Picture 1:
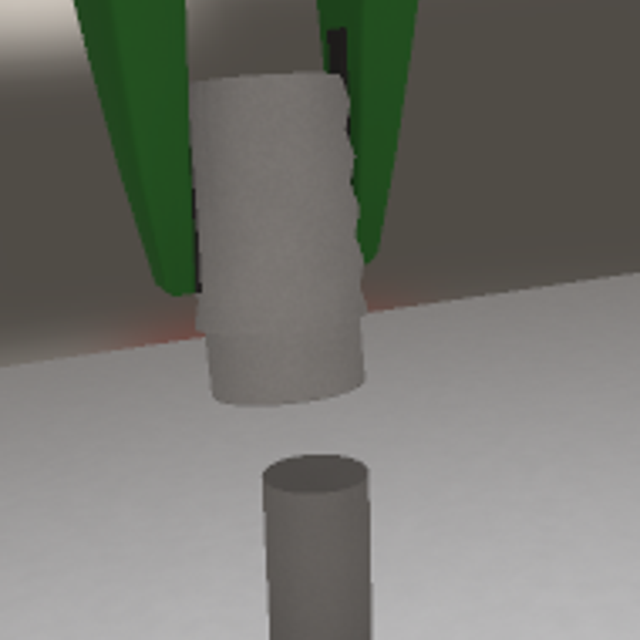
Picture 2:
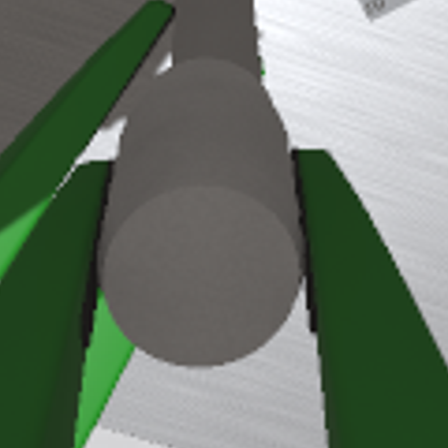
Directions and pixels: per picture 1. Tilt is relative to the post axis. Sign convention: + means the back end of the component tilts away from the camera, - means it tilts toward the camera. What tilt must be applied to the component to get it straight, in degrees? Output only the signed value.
-5

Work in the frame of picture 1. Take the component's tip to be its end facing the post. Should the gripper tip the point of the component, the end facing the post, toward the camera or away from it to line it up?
Away from it

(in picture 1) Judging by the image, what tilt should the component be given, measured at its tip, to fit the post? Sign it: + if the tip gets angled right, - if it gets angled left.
-4°

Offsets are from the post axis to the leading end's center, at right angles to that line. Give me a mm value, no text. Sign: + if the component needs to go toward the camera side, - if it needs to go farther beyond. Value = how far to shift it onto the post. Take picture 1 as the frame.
2

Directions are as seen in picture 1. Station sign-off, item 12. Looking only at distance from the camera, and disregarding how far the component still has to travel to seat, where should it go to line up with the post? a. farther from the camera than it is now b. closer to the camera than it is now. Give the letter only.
b

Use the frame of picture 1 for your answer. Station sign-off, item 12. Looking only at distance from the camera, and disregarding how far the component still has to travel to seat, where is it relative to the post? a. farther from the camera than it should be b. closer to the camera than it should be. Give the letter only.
a

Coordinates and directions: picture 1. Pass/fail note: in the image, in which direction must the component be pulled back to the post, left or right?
Right
